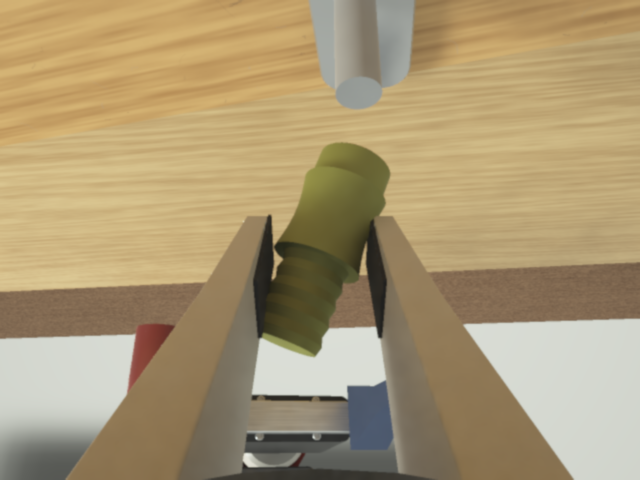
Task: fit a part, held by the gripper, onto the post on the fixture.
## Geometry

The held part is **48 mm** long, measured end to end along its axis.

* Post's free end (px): [358, 93]
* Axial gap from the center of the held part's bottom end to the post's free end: 19.1 mm
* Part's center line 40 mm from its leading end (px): [297, 309]
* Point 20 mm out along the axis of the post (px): [361, 157]
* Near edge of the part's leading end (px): [354, 143]
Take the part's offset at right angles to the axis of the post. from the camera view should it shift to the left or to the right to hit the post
to the right
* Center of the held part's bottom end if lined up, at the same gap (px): [361, 154]
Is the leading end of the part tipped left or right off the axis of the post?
Right
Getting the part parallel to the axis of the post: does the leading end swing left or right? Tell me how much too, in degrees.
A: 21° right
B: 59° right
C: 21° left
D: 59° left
C
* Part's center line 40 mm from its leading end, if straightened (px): [361, 319]
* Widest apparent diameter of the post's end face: 47 px
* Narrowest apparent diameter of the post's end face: 32 px
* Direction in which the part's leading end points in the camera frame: [0.35, -0.87, 0.34]
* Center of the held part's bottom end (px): [355, 164]
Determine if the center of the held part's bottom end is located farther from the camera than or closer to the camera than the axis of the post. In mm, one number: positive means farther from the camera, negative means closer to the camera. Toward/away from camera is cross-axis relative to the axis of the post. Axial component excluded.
4.3
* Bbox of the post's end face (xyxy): [335, 76, 382, 109]
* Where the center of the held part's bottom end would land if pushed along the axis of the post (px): [353, 105]
